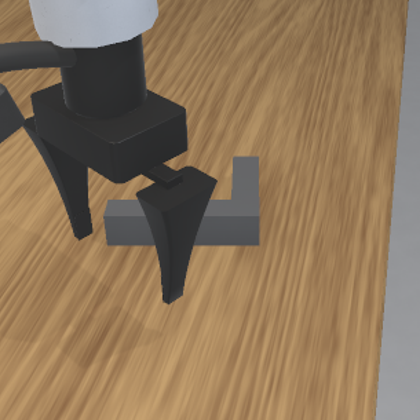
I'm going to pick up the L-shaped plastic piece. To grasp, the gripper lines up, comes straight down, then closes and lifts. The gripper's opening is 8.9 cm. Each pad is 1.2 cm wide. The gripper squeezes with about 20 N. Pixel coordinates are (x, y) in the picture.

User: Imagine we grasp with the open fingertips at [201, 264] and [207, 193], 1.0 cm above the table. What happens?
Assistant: It's held firmly, and lifts cleanly.
